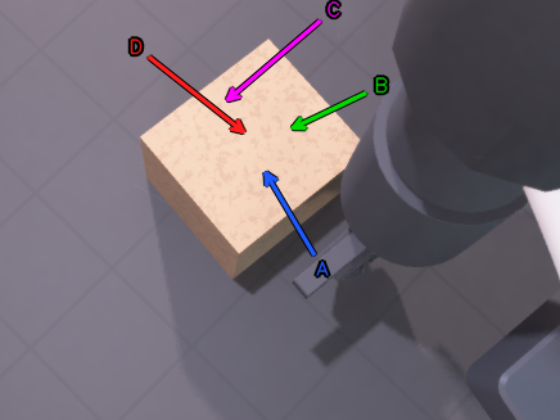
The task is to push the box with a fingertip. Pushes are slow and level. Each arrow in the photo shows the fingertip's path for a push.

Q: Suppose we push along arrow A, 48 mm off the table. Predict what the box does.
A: It slides along with almost no turn.
